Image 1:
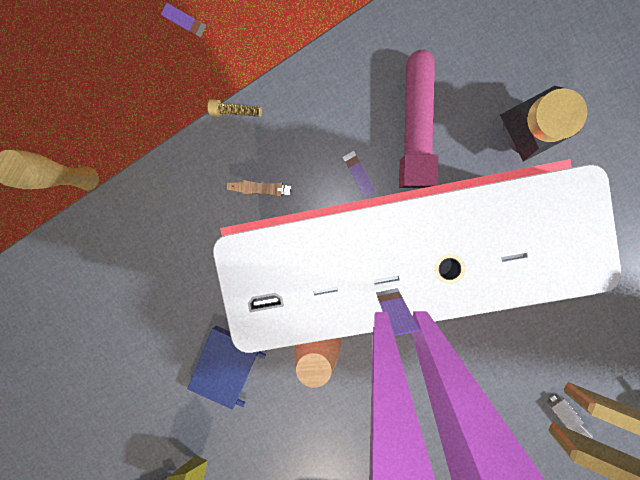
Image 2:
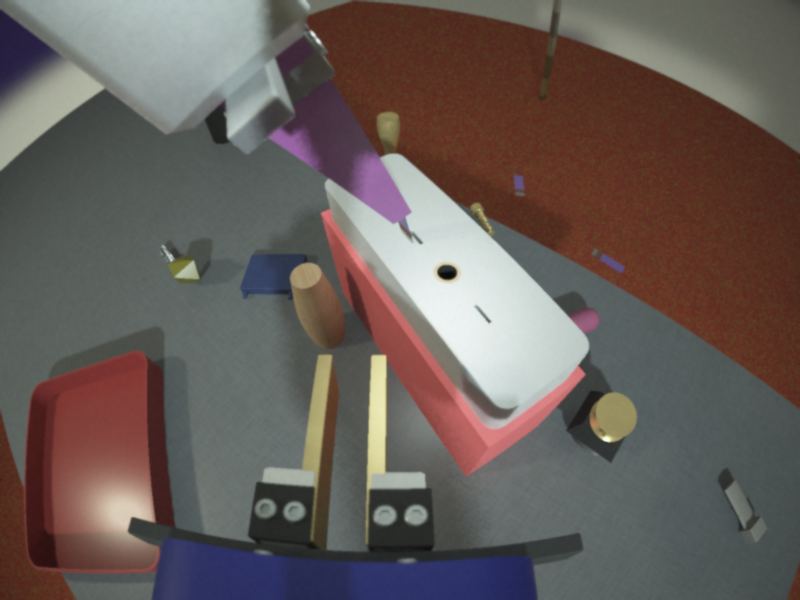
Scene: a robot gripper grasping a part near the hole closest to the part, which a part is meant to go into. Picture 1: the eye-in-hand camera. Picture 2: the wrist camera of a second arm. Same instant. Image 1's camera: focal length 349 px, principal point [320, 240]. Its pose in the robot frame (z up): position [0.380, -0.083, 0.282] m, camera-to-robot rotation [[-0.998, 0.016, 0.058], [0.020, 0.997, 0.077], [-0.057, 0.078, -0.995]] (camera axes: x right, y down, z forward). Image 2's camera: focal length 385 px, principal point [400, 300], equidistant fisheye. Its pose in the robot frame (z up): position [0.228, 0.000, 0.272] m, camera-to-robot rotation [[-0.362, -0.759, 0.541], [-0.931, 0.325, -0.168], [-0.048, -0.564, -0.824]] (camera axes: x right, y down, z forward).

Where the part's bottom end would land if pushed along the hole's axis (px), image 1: [386, 290]
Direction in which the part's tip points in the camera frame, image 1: [0.01, -0.26, 0.96]
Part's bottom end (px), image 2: [407, 237]
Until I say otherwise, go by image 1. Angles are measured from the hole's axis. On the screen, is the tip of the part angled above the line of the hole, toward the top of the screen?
Yes
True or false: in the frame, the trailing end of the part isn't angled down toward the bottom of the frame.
False
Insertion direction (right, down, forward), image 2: [0.05, 0.56, 0.82]
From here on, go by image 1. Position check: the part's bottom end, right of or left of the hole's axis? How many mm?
Left, 0.1 mm
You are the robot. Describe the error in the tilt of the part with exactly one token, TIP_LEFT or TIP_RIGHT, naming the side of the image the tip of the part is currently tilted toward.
TIP_LEFT
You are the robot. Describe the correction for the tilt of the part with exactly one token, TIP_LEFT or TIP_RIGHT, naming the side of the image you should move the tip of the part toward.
TIP_RIGHT
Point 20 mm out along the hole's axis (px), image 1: [393, 290]
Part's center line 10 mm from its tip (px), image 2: [403, 225]
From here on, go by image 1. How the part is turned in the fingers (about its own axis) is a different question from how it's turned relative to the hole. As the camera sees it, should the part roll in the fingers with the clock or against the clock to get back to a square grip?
with the clock
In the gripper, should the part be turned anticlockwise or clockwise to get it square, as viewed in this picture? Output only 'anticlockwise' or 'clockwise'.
clockwise
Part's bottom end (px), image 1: [386, 291]
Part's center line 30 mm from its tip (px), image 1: [401, 324]
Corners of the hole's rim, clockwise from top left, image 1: [374, 280], [398, 275], [399, 280], [374, 284]
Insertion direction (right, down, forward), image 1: [0.06, -0.08, 1.00]
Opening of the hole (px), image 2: [415, 237]
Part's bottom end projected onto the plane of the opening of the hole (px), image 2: [407, 239]
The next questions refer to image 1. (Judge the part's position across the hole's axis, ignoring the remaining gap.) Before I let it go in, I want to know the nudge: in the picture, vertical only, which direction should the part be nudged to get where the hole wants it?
Up
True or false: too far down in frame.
True
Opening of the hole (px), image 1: [386, 280]
